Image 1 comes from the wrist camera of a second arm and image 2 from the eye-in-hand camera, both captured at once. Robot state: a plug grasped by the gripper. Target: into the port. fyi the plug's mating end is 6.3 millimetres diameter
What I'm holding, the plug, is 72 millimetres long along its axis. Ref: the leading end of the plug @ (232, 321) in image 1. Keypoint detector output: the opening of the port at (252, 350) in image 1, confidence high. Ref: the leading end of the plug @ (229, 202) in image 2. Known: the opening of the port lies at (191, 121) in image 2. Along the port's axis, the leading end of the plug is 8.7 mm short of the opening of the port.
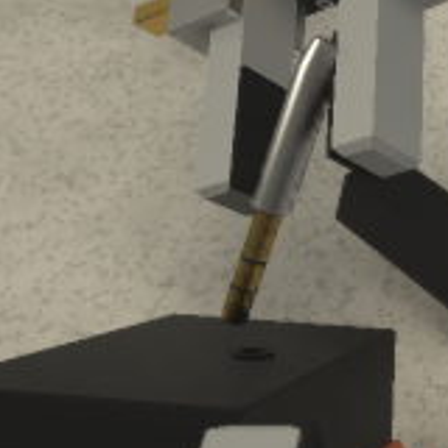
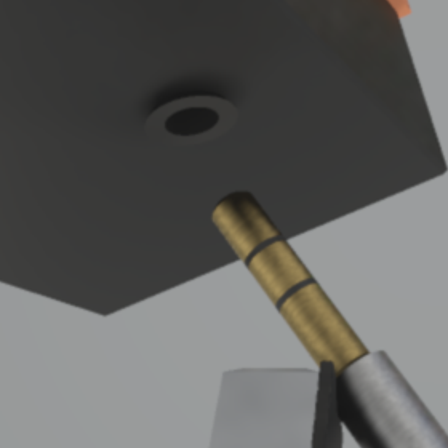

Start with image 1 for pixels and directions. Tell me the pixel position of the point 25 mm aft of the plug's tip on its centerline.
(264, 227)

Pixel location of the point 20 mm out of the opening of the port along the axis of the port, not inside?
(255, 271)

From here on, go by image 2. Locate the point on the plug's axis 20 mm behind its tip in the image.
(311, 314)

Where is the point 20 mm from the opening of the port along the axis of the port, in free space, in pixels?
(220, 257)

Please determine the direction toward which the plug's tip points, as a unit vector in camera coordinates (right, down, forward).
[-0.60, -0.72, 0.35]

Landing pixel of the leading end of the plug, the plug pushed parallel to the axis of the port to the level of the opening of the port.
(217, 148)

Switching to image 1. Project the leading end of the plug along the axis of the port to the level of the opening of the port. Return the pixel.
(231, 356)

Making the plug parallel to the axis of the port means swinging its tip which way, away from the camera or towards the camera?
towards

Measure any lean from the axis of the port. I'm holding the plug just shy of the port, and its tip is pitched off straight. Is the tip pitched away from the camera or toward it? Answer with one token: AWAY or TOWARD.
AWAY

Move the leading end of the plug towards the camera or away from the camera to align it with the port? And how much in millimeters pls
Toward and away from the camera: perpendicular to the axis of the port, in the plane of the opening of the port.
7.3 mm away

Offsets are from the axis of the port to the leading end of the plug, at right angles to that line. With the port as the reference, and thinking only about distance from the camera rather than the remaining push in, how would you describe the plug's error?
Closer to the camera than the target

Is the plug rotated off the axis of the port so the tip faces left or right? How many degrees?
15° left

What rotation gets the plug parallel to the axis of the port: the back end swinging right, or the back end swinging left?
left
